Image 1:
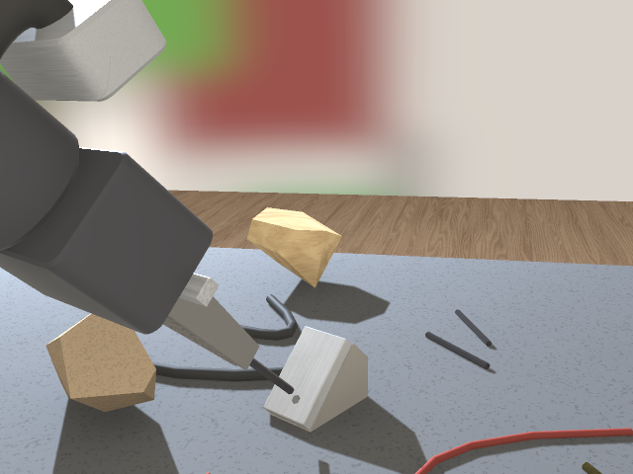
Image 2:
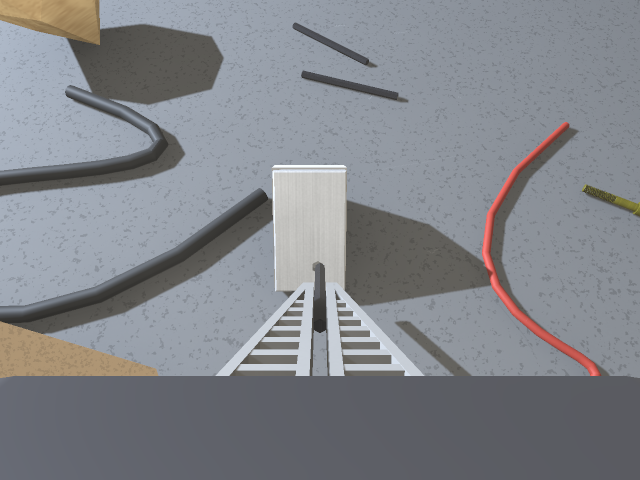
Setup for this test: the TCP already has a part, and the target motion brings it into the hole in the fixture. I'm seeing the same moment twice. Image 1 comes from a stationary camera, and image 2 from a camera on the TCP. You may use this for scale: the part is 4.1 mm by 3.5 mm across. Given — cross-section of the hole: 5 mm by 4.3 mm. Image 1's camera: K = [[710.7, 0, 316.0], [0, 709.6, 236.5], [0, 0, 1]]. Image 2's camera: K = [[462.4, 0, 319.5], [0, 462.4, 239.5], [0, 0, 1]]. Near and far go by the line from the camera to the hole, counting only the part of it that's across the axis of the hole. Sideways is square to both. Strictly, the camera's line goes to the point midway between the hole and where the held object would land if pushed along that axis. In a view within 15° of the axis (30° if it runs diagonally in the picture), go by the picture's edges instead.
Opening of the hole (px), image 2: (317, 267)
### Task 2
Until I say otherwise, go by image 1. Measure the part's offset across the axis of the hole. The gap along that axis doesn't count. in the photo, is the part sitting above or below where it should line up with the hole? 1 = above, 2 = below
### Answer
1
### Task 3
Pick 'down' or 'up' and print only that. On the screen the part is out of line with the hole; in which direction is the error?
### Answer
up
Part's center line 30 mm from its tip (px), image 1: (256, 365)
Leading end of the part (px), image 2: (319, 267)
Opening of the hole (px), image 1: (295, 399)
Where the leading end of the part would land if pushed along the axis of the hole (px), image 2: (319, 262)
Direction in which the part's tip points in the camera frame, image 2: [0.00, -0.22, 0.98]
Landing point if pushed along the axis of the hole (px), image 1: (298, 396)
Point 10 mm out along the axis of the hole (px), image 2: (318, 274)
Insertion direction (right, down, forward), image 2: [-0.03, -0.22, 0.98]
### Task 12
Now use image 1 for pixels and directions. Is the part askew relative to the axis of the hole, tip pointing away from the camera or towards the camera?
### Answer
Towards
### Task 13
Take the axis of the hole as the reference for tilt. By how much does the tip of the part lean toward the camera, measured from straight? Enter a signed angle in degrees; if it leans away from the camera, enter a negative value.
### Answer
2°
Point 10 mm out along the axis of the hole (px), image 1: (285, 391)
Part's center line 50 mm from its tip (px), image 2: (319, 318)
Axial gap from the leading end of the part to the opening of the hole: 7.3 mm
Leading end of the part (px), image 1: (291, 390)
